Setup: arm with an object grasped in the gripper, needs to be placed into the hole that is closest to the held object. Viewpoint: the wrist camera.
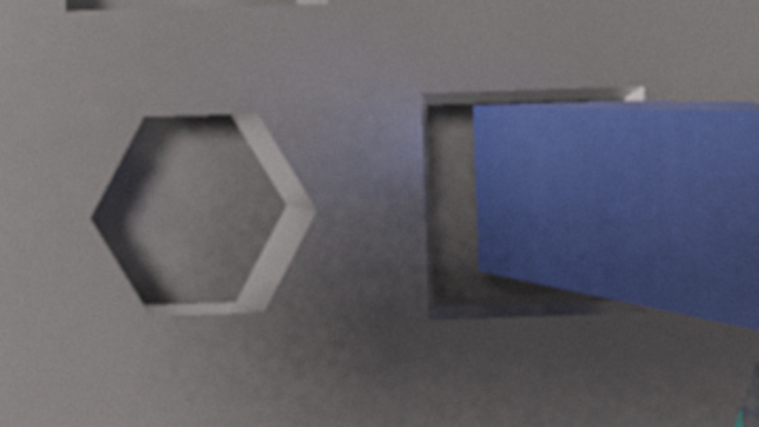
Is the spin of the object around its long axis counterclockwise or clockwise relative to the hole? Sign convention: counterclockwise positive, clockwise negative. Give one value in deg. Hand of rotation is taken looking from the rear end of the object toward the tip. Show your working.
Across its tip, its midline runs from [548, 112] to [553, 257]
Matched to the hole, that would run from [548, 112] to [553, 257]
So it's rolled about 0°
Answer: 0

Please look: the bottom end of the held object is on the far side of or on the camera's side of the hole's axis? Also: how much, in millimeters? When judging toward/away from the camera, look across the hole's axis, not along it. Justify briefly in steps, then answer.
Tip at [550, 184], hole at [536, 203]
Gap along the axis ≈ 0.1 mm
Pushed straight in, it lands at [549, 184]
Its miss has a component of 11.4 px away from the camera
Scale that way ≈ 9.44 px/mm
Offset = 11.4 / 9.44 = 1.2 mm
Answer: Far side, 1.2 mm

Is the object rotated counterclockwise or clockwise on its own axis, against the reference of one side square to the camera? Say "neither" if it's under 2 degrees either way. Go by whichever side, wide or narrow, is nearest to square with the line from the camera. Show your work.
Across its tip, its midline runs from [548, 112] to [553, 257]
Square to the camera, that would run from [557, 112] to [543, 256]
So it's rolled about 8° counterclockwise
Answer: Counterclockwise

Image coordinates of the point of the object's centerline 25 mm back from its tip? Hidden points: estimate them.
[727, 203]

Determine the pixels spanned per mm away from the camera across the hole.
9.4

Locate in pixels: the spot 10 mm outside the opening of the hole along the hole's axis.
[598, 211]
